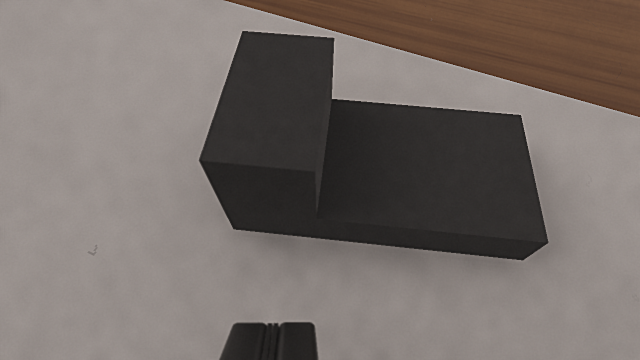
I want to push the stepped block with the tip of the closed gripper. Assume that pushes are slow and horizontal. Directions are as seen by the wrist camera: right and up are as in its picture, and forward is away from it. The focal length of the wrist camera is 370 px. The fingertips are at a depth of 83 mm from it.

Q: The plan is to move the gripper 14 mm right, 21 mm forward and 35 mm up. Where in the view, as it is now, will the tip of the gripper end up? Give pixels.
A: [332, 182]

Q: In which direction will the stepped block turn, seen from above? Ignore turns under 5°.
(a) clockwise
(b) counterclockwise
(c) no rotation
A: c
